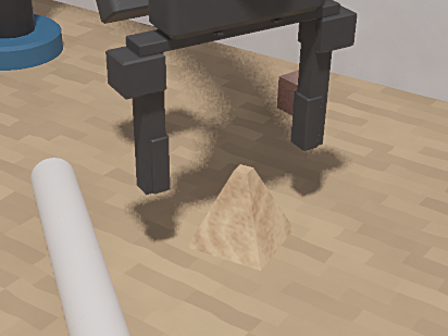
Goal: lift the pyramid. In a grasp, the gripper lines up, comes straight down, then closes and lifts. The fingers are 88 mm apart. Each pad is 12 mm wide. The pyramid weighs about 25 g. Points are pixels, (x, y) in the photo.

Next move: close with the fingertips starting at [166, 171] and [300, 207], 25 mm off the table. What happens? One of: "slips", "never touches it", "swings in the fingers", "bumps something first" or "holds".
holds
